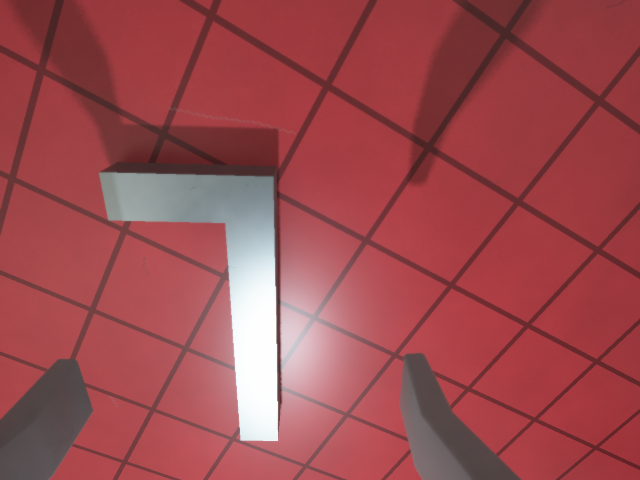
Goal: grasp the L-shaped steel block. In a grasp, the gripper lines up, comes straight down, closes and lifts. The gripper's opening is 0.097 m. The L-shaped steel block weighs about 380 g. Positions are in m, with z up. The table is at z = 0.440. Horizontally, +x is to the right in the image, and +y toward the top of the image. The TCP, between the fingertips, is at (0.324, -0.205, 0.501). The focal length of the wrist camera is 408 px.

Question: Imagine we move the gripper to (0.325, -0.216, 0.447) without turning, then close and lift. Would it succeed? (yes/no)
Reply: yes

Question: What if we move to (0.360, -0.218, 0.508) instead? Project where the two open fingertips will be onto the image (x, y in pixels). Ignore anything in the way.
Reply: (201, 433) and (518, 427)
